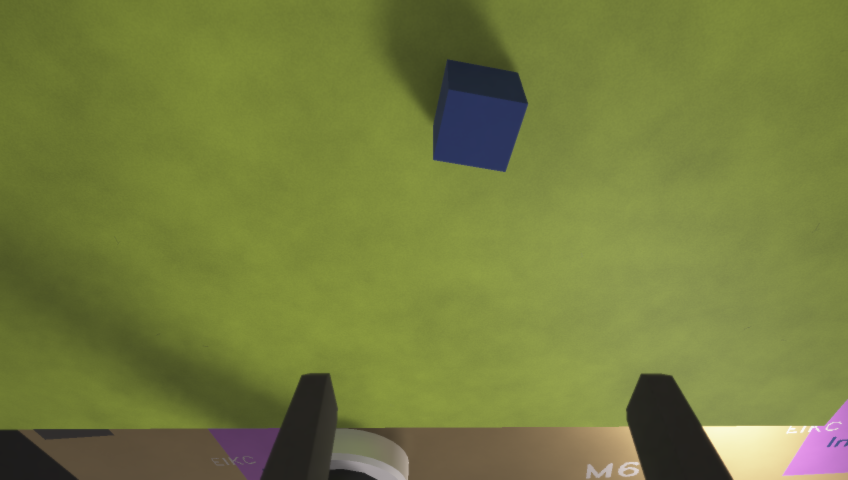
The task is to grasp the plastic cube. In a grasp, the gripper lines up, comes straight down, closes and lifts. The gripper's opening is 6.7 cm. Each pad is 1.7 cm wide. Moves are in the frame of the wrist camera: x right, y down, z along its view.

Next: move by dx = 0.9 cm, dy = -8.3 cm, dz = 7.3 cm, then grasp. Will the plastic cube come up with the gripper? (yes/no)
yes

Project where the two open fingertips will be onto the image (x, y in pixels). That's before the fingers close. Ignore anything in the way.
[393, 107] and [576, 104]

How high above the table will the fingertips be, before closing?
0.5 cm

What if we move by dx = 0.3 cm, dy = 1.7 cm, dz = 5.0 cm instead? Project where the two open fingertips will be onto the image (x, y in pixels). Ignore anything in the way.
[371, 397] and [579, 398]

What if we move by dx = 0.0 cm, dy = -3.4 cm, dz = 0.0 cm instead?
[334, 241] and [633, 239]

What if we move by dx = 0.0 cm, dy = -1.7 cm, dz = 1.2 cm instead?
[342, 309] and [612, 309]

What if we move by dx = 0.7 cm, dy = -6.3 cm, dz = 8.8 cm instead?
[390, 167] and [559, 165]
